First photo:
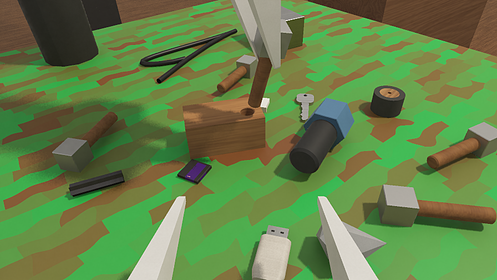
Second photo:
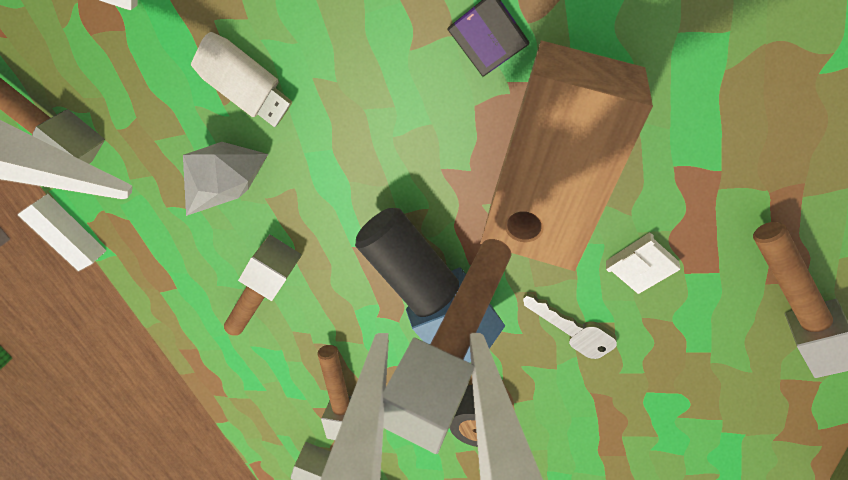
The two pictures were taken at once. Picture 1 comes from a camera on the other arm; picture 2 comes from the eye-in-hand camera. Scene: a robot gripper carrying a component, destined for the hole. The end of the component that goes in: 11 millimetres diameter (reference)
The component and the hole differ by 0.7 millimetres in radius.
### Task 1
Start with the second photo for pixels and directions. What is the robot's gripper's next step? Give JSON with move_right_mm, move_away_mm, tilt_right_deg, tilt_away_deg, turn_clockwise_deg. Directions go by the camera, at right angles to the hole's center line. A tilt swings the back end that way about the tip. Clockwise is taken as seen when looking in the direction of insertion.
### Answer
{"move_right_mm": 7.7, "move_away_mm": -3.8, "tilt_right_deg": 10, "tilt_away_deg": -10, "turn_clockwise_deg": 0}
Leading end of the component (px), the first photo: [254, 104]
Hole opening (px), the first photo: [247, 111]
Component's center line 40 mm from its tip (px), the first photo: [265, 63]
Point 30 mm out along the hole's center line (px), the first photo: [246, 80]
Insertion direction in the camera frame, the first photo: [0.03, 0.79, 0.62]
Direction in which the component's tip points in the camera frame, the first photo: [-0.20, 0.69, 0.69]
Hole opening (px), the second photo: [524, 226]
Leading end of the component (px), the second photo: [497, 248]
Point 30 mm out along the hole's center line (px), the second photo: [514, 281]
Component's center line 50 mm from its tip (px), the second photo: [440, 364]
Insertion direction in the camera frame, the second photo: [0.24, -0.59, 0.77]
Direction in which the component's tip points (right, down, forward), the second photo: [0.42, -0.68, 0.61]
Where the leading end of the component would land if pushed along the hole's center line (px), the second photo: [501, 231]
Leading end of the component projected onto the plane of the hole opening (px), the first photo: [254, 115]

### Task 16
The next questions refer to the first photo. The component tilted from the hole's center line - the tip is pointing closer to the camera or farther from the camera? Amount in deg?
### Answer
Farther, 6.9°

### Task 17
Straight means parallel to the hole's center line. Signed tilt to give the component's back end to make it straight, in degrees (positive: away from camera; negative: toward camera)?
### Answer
+6.9°
